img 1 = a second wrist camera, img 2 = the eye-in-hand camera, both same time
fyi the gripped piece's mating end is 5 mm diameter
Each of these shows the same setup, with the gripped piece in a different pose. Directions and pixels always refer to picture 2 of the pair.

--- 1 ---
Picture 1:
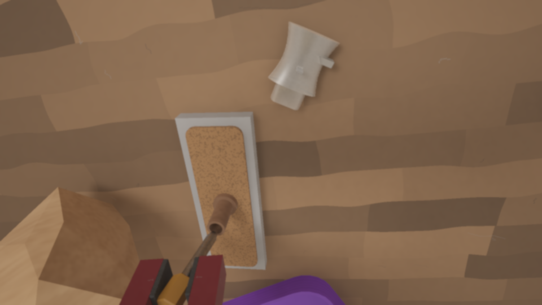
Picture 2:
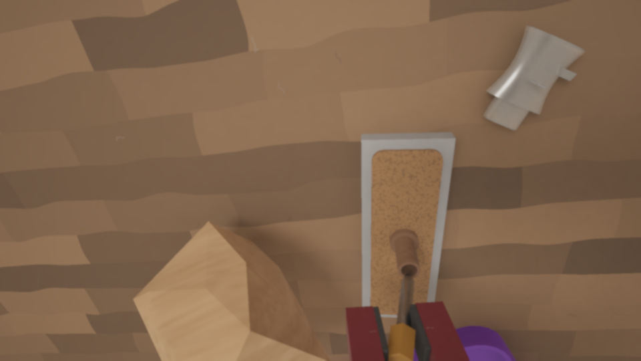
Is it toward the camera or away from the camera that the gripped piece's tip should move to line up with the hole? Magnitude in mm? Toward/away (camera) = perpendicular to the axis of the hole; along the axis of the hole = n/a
Toward, 1 mm
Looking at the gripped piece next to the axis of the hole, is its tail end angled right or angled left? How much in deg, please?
Left, 11 degrees
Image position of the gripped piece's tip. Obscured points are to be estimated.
[408, 276]
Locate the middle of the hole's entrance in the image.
[409, 270]

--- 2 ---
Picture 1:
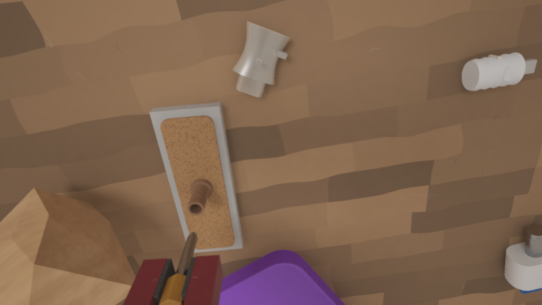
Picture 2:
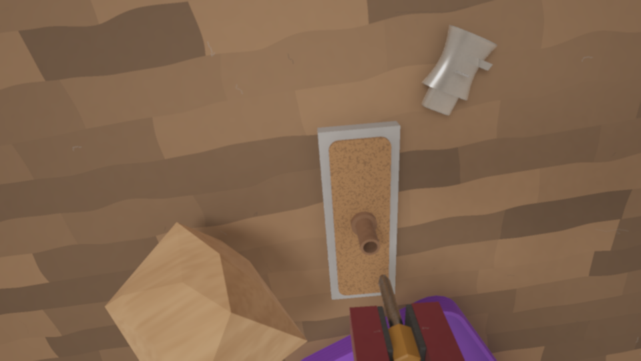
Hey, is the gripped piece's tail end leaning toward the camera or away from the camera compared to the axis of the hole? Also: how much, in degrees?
Toward, 1 degree
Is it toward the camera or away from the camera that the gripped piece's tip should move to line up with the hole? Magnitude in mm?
Toward, 2 mm
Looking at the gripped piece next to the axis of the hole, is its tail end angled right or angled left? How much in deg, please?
Left, 1 degree
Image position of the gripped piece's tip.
[382, 277]
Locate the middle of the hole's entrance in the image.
[370, 247]

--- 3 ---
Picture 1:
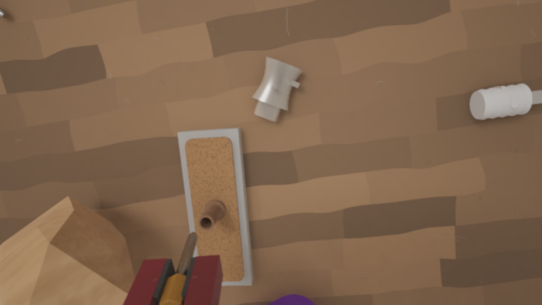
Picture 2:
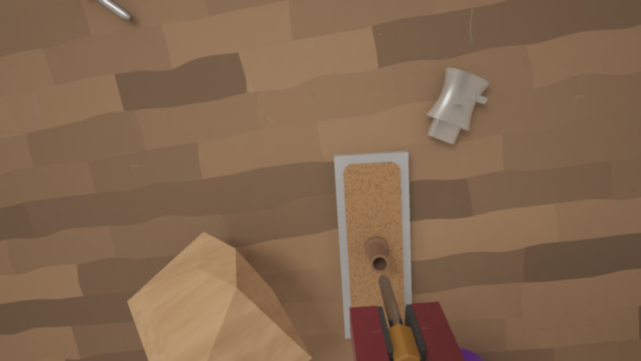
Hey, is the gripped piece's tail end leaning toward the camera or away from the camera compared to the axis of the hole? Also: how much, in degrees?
Away, 17 degrees
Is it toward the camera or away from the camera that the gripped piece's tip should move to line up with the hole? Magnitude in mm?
Away, 2 mm
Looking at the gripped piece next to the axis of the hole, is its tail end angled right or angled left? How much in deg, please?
Right, 3 degrees
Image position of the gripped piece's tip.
[382, 277]
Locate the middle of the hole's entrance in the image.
[379, 264]

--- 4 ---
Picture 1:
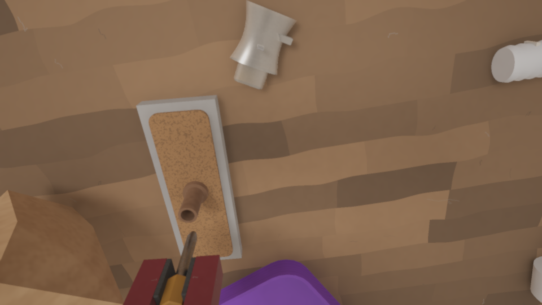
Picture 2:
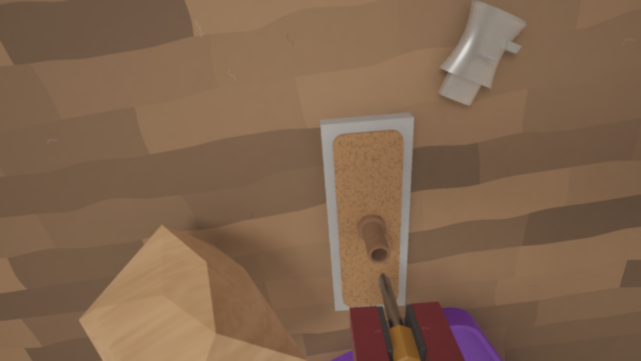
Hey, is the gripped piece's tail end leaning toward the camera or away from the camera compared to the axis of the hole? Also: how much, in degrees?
Away, 2 degrees
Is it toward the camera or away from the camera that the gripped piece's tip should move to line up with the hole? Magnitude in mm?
Toward, 10 mm
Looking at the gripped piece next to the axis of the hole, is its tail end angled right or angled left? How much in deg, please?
0 degrees
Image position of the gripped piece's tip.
[382, 276]
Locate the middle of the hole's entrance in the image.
[379, 255]

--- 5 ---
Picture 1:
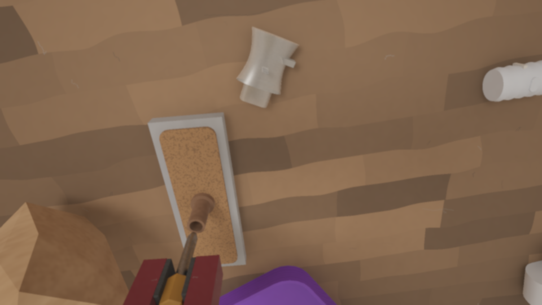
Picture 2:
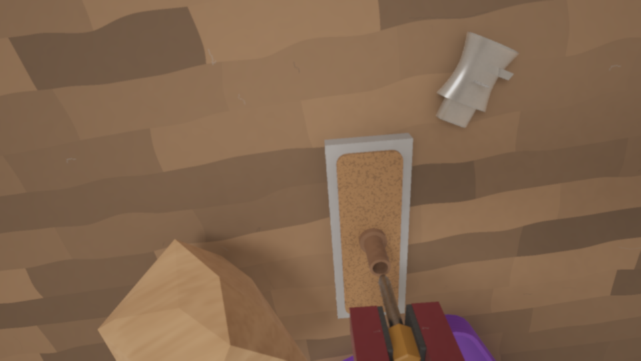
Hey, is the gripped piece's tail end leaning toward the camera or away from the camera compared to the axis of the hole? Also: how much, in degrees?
0 degrees
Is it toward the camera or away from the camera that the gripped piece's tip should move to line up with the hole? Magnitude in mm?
0 mm
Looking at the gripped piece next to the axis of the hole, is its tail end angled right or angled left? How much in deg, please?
0 degrees
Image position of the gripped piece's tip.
[382, 277]
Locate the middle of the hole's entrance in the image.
[380, 267]
